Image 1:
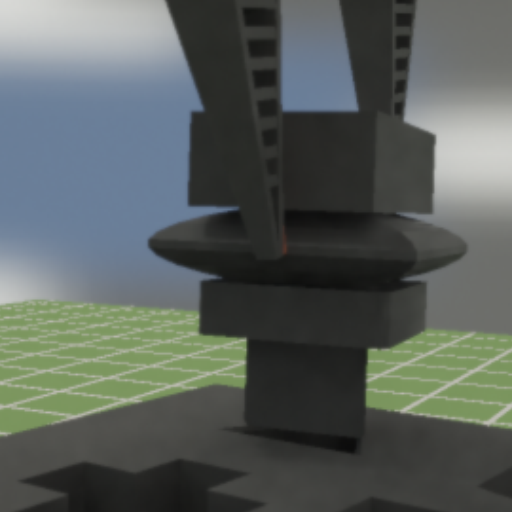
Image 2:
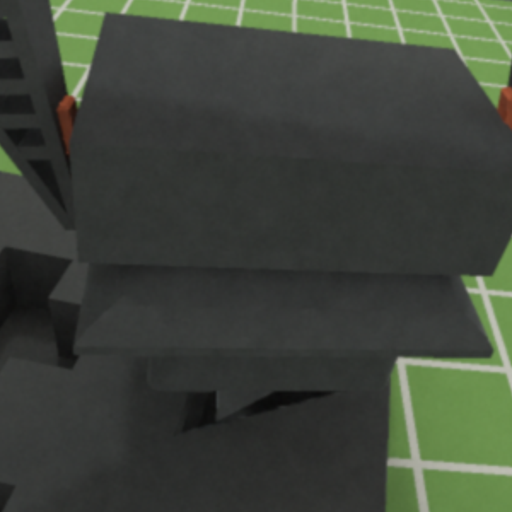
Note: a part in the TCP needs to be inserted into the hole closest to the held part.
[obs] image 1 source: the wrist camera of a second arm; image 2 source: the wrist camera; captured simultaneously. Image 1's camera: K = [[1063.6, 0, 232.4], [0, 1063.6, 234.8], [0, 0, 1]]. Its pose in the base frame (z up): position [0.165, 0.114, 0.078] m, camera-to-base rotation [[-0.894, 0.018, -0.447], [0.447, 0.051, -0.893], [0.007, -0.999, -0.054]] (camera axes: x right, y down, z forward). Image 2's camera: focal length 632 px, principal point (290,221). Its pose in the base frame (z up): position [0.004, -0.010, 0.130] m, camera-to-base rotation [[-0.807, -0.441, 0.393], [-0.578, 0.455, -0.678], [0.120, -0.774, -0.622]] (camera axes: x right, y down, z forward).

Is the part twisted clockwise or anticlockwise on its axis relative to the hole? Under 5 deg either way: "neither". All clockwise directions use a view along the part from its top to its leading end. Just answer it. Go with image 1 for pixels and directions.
anticlockwise

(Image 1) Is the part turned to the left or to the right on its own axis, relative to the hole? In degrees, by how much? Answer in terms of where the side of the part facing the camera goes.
16 deg right

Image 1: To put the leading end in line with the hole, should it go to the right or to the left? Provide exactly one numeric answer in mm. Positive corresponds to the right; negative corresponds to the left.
-0.2

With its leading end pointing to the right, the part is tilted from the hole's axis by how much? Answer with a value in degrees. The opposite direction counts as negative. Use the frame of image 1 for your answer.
-1

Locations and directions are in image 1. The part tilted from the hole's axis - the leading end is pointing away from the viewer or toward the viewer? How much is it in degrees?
2 deg toward
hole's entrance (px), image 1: (312,432)
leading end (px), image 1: (313,425)
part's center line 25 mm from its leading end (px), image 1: (317,309)
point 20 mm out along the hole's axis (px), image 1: (313,339)
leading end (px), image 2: (250,367)
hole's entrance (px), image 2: (248,371)
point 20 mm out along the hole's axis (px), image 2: (256,304)
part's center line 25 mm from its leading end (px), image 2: (266,281)
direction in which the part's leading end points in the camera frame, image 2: [-0.16, 0.76, 0.63]
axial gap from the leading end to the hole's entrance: 1.4 mm
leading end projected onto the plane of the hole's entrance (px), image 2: (249,371)
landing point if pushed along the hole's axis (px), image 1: (313,431)
